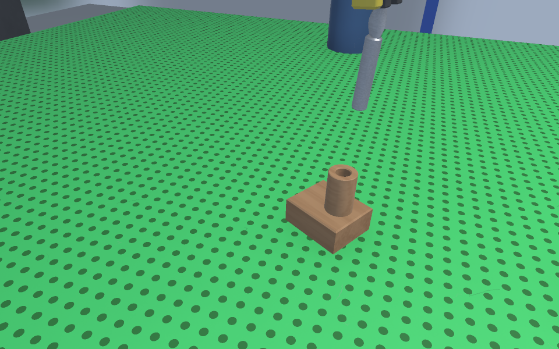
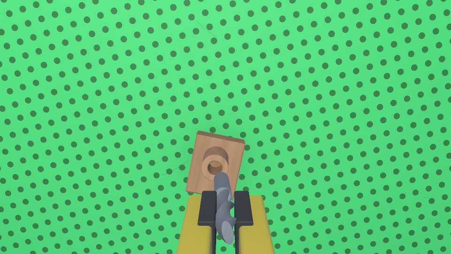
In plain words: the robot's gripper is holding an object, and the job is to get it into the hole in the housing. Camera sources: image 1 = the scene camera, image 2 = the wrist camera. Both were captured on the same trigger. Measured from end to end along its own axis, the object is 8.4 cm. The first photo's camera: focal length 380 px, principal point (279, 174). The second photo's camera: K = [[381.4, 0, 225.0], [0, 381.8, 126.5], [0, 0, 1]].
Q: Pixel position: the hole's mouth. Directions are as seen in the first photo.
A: (343, 171)
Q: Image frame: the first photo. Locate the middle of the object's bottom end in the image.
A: (358, 108)
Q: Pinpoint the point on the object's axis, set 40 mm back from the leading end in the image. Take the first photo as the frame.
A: (375, 30)
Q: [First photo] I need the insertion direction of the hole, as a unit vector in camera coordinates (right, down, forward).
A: [-0.02, 0.83, 0.55]
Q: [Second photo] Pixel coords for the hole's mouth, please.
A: (214, 168)
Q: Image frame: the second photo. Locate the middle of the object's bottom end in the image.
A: (221, 178)
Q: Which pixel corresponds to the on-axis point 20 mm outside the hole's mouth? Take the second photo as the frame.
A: (213, 176)
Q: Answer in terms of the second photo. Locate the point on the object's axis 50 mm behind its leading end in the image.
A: (224, 204)
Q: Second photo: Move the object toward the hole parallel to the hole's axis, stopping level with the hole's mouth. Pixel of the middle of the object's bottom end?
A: (221, 159)
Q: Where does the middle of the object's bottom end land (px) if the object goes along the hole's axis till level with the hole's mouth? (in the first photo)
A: (348, 178)
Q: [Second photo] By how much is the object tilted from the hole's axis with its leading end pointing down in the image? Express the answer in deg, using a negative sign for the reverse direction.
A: 4
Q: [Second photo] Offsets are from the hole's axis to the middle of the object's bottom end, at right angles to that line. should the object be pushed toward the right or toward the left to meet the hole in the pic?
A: toward the left
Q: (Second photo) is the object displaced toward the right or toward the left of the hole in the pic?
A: toward the right
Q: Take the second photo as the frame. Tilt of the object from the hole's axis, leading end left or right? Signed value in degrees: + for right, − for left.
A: -2
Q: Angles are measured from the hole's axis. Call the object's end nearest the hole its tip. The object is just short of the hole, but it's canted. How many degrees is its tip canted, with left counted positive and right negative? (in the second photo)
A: +2°
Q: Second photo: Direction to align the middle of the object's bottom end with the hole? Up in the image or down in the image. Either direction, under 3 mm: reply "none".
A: Down
